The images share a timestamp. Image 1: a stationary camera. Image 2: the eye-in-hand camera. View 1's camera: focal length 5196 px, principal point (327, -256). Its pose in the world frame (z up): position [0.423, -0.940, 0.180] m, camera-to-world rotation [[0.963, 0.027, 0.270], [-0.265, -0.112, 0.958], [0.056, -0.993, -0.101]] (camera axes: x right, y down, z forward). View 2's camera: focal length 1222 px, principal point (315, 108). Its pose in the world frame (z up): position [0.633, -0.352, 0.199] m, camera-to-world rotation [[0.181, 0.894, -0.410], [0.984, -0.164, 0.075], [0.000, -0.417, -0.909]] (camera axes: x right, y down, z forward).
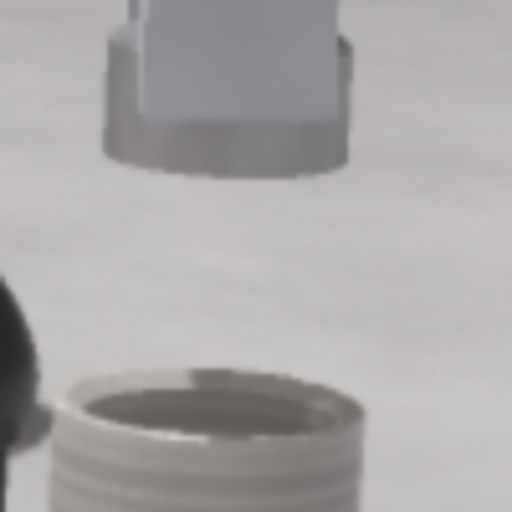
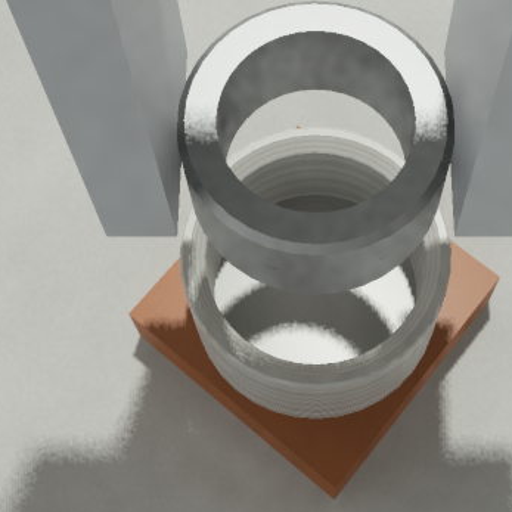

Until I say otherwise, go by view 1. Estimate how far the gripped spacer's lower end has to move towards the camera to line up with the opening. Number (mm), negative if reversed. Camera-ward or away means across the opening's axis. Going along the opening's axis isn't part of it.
0
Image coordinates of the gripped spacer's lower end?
(225, 156)
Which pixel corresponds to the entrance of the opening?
(210, 402)
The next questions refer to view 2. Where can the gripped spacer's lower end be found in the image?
(315, 171)
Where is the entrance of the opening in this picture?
(315, 250)
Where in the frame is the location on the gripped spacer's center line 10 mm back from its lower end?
(315, 136)
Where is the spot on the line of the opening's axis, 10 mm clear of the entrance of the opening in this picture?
(315, 226)
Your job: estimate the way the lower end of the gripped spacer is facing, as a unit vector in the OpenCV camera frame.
[0.00, 0.42, 0.91]
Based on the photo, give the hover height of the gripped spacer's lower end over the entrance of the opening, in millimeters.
30
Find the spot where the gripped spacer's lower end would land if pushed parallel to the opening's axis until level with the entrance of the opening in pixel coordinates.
(315, 251)
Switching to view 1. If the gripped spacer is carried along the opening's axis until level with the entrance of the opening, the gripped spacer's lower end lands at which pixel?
(211, 402)
